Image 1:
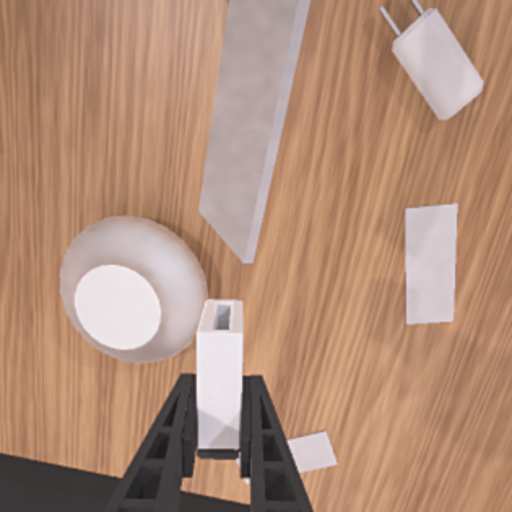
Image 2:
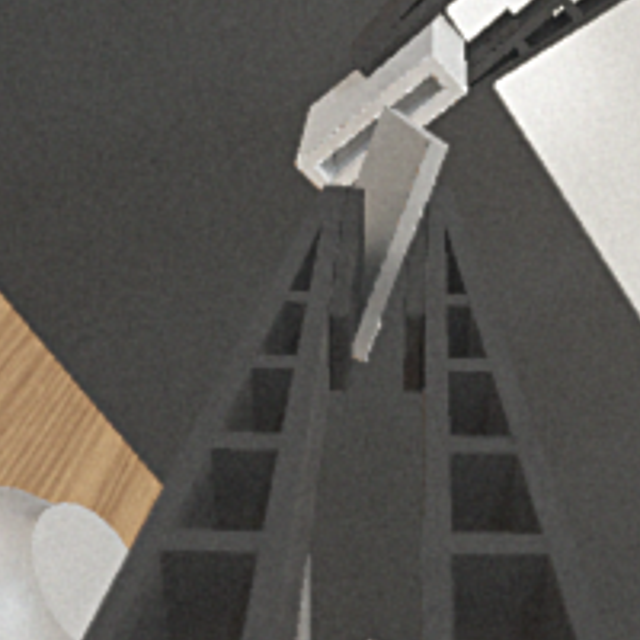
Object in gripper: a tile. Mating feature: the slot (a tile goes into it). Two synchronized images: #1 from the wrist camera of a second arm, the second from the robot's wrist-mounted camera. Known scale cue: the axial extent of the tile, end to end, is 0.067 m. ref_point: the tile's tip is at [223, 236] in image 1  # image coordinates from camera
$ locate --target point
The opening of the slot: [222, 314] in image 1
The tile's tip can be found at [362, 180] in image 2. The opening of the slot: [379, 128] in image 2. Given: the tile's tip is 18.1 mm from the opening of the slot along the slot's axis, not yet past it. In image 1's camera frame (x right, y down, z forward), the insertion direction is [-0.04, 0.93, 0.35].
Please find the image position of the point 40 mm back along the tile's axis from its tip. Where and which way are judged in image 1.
[258, 44]
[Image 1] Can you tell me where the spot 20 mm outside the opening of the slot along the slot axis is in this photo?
[223, 229]
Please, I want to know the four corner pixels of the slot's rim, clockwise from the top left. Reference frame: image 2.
[317, 166], [430, 75], [443, 89], [330, 179]
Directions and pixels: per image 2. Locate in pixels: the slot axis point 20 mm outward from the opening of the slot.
[374, 175]
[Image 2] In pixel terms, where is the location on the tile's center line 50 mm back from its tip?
[385, 228]
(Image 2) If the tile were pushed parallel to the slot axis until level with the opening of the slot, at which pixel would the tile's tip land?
[368, 138]
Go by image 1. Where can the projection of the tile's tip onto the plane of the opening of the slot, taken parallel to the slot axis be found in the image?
[222, 311]
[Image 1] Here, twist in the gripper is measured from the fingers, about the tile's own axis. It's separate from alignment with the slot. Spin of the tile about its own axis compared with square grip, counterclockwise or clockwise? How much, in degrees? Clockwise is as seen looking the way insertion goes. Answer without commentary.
Clockwise, 19.4°
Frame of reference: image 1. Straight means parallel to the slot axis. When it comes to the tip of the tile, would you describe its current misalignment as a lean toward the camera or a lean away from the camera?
Away
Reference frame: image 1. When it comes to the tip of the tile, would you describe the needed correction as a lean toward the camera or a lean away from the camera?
Toward
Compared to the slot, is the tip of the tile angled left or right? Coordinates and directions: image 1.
Left.
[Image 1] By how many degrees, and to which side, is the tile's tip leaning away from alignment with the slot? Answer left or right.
8.8 degrees, left
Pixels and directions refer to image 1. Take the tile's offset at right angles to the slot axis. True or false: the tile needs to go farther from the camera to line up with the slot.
False
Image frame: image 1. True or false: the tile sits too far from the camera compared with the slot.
True
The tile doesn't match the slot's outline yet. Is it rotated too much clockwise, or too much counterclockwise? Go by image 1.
It's rotated too much counterclockwise.
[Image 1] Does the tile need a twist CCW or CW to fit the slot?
It needs a 27.2° twist CW.
